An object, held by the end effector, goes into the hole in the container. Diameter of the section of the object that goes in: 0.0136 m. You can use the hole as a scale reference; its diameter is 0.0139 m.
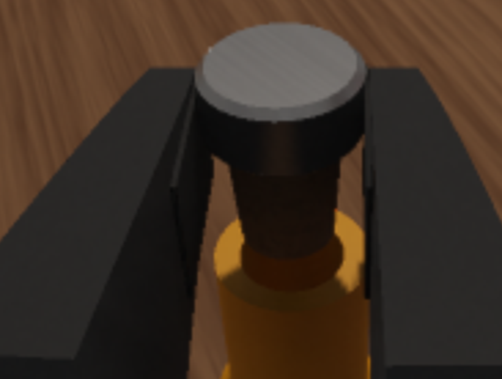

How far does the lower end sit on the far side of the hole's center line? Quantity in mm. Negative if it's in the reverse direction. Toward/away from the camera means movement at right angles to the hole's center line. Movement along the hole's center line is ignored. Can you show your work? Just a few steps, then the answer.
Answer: Lower end at (288, 226), hole at (291, 253)
Gap along the axis ≈ 6.0 mm
Pushed straight in, it lands at (290, 260)
Its miss has a component of 6.5 px towards the camera
Scale that way ≈ 5.36 px/mm
Offset = 6.5 / 5.36 = 1.2 mm
Final answer: -1.2
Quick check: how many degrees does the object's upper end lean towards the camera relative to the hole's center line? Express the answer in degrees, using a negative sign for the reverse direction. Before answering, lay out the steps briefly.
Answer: If it were straight, the object would be seen about 47° from end-on
It's seen about 47° from end-on
Its upper end leans 47 - 47 = 0°
Final answer: 0
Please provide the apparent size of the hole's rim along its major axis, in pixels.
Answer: 105 px
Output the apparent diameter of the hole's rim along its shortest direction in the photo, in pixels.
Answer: 74 px
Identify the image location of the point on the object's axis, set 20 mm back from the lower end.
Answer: (281, 97)
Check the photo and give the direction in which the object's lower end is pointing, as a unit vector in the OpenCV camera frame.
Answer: [0.00, 0.78, 0.62]
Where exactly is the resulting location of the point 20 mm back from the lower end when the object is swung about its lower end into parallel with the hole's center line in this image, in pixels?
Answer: (281, 97)
